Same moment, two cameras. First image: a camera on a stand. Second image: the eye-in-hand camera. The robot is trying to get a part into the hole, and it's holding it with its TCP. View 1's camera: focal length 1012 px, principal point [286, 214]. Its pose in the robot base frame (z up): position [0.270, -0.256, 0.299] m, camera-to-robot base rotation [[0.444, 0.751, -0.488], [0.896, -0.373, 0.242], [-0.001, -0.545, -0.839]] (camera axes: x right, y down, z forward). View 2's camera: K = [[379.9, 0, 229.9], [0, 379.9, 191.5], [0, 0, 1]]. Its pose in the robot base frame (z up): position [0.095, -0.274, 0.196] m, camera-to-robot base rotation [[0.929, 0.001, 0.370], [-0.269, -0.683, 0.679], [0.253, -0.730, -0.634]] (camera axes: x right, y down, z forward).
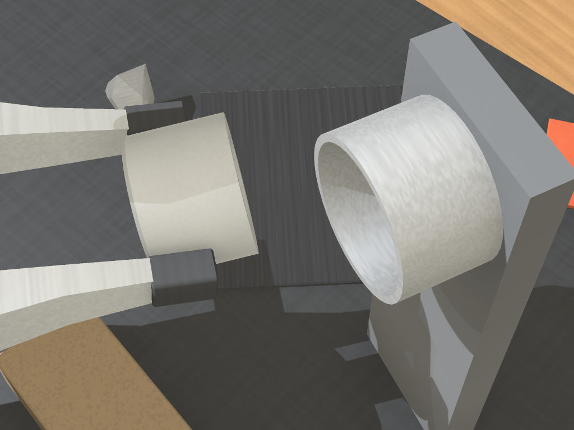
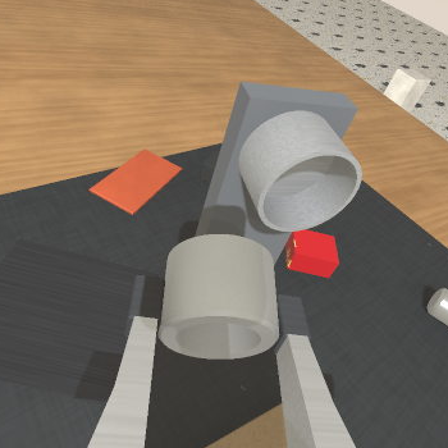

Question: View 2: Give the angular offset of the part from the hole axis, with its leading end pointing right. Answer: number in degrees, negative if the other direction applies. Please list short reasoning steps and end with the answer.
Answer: Leading end at [220, 264]
20 mm back along its center line: [218, 323]
If it were straight, that would be at [237, 319]
The difference has a component of 18.4 px left
At about 3.33 px/mm, that's 18.4 / 3.33 = 5.5 mm
Its tail end leans asin(5.5 / 20) = 16° that way, so its leading end points right
=> 16
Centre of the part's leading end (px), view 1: [241, 183]
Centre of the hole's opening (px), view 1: [356, 219]
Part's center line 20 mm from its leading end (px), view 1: [161, 202]
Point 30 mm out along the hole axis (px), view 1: [228, 274]
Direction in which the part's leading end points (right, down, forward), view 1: [0.97, -0.24, 0.01]
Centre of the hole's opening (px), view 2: [310, 194]
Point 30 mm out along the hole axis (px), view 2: [351, 263]
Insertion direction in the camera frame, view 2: [-0.27, -0.68, 0.68]
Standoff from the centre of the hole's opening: 12.8 mm
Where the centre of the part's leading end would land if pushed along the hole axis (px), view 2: [211, 235]
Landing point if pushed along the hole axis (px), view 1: [288, 164]
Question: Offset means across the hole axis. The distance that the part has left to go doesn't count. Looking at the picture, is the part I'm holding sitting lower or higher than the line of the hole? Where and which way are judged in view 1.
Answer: higher
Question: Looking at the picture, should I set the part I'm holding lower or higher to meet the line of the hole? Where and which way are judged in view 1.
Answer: lower
